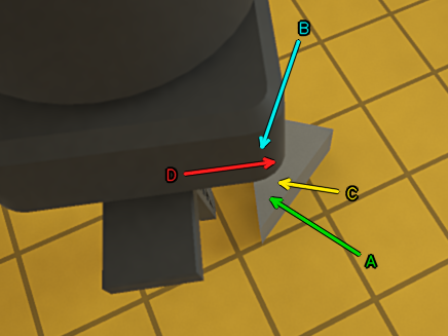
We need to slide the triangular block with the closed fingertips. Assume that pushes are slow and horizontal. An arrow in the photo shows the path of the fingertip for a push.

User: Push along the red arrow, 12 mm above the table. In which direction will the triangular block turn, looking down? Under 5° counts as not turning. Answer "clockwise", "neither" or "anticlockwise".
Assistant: neither
